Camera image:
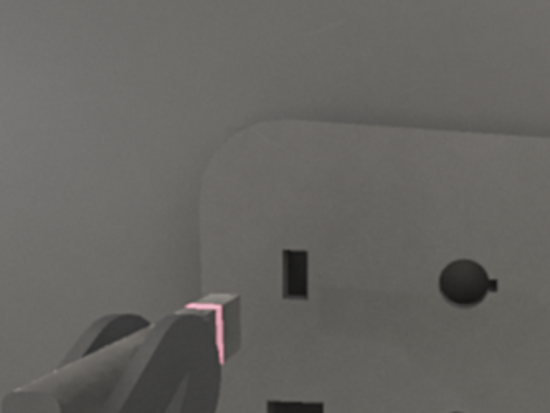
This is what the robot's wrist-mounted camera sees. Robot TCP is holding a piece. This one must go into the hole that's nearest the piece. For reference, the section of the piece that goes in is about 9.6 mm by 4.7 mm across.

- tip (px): x=227, y=320
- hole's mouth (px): x=295, y=275
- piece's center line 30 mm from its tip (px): x=130, y=383
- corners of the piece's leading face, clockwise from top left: x=213, y=294, x=240, y=295, x=241, y=346, x=215, y=345
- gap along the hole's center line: 13.5 mm
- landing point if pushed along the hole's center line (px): x=254, y=301
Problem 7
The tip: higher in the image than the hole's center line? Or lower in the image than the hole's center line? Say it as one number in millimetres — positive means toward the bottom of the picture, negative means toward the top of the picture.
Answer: 5.2
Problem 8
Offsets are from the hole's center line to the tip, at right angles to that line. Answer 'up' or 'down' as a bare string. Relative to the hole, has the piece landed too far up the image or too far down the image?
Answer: down
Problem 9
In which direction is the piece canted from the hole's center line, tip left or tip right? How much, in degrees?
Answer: right, 2°
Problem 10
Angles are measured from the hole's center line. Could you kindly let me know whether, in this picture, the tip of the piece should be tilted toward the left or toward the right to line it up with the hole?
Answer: The tip should be tilted toward the left.
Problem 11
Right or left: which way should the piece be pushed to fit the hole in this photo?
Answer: It should be pushed to the right.
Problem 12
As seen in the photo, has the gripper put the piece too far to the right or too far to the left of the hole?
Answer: It has put it too far to the left.
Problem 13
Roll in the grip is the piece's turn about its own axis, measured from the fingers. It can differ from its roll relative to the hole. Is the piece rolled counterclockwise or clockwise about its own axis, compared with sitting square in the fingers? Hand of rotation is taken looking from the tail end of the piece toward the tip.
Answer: clockwise
